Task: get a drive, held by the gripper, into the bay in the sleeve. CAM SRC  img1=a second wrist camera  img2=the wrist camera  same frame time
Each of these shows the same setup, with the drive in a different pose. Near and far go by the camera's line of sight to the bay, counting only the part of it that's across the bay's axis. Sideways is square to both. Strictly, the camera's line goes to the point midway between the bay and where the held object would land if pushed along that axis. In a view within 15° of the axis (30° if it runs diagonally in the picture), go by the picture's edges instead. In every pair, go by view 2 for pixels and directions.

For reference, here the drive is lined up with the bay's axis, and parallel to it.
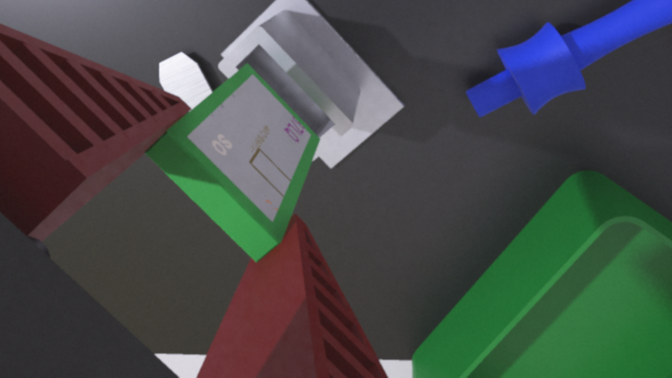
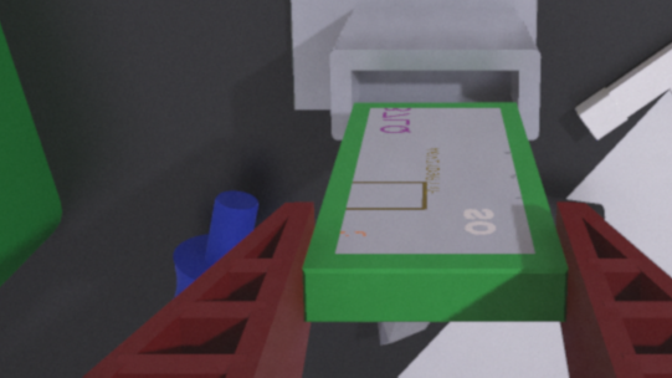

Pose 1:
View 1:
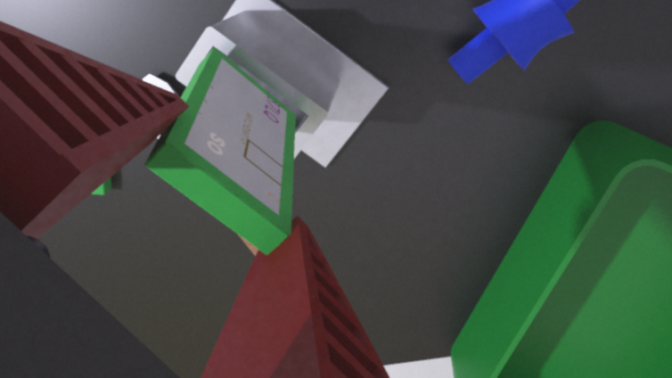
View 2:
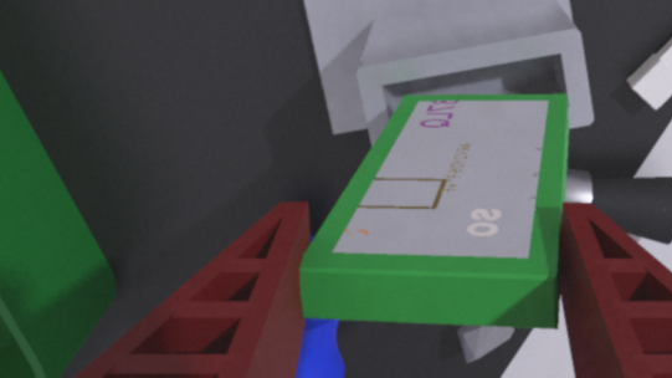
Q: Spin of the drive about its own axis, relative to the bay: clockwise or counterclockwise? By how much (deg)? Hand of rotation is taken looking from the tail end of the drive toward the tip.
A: Clockwise, 7 deg
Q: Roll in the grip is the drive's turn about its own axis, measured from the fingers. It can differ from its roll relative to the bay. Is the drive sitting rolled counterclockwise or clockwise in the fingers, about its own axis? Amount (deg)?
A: Counterclockwise, 4 deg
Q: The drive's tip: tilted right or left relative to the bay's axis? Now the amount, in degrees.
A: Right, 10 deg
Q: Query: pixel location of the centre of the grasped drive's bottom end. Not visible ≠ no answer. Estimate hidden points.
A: [486, 111]
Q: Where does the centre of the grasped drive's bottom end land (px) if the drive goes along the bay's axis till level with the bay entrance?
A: [485, 105]

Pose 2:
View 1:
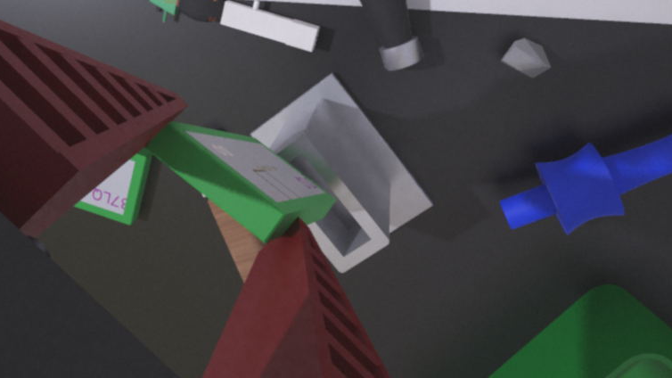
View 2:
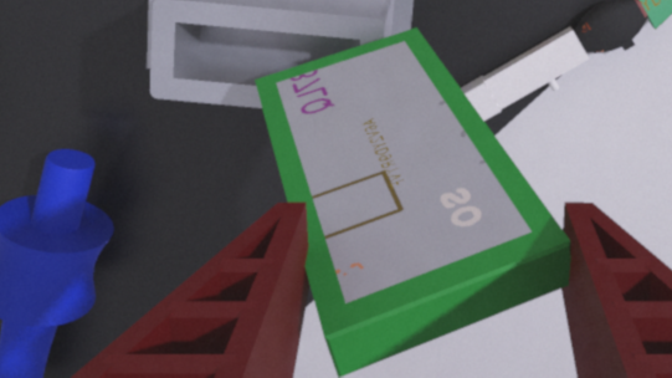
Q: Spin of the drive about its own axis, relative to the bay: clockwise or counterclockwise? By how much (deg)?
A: Counterclockwise, 19 deg
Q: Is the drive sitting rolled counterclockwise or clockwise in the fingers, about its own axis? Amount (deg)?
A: Counterclockwise, 11 deg
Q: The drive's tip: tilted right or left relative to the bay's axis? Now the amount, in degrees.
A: Left, 22 deg
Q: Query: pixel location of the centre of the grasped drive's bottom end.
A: [341, 68]
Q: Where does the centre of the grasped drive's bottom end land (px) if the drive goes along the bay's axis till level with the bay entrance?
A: [343, 61]

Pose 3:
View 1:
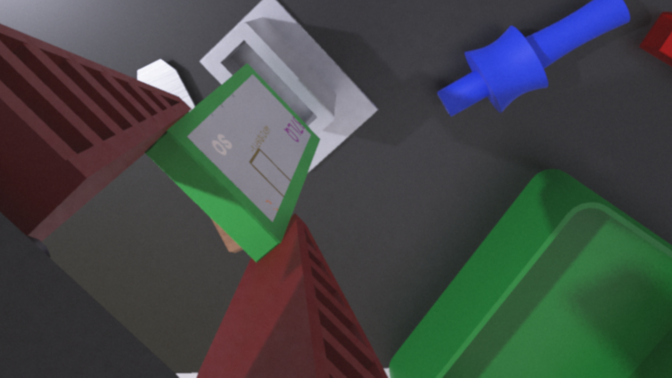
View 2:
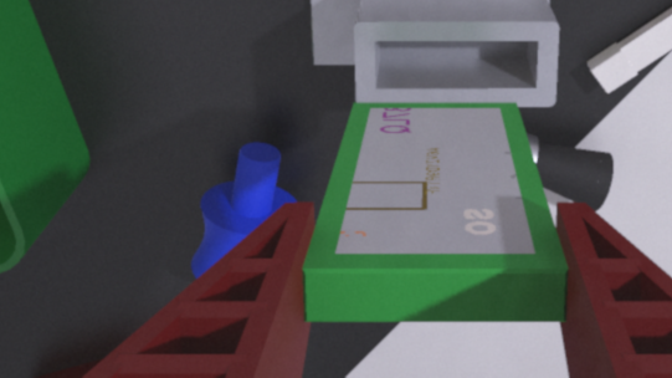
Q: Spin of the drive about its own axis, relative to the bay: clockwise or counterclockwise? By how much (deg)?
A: 0 deg
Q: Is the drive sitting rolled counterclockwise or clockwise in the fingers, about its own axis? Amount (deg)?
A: 0 deg
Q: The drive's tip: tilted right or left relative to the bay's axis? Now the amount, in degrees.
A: 0 deg
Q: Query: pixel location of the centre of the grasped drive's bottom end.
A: [435, 118]
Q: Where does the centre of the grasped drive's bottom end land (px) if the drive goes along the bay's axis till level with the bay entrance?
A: [434, 74]

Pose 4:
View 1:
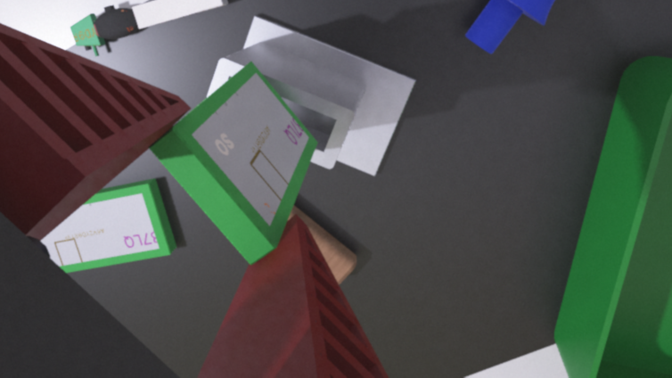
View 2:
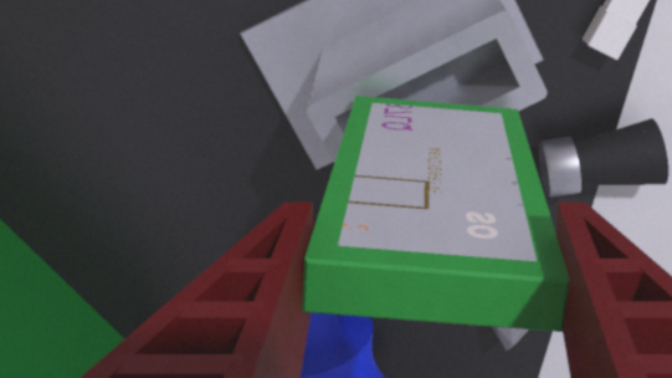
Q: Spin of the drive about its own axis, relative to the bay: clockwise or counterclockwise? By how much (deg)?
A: Clockwise, 31 deg
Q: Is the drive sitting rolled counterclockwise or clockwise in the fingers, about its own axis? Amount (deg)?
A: Clockwise, 5 deg
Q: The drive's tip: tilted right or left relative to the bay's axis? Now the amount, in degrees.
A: Right, 3 deg
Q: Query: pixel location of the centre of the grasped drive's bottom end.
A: [435, 118]
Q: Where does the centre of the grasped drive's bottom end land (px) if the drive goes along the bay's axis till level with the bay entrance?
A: [434, 112]

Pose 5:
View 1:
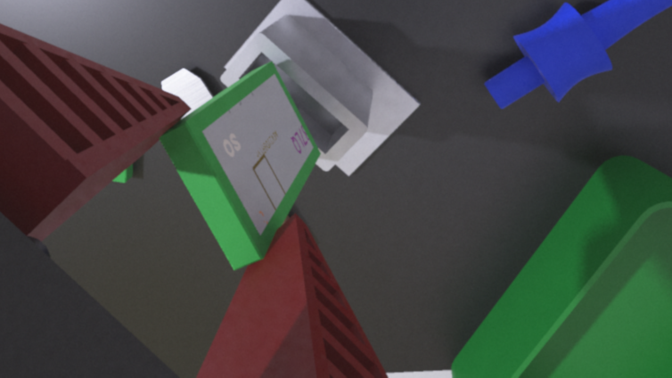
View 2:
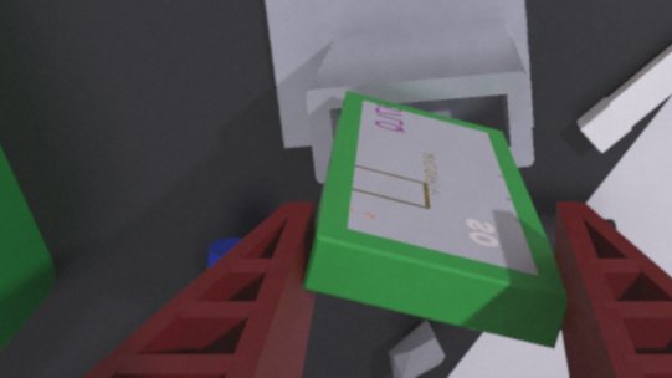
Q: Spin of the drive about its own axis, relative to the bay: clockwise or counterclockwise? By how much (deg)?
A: Clockwise, 21 deg
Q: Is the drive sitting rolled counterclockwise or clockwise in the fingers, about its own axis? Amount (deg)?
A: Clockwise, 16 deg
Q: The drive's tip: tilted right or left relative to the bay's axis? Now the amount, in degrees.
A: Left, 3 deg
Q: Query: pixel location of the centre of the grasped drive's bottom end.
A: [419, 127]
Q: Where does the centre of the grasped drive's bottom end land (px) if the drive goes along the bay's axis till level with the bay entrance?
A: [420, 119]
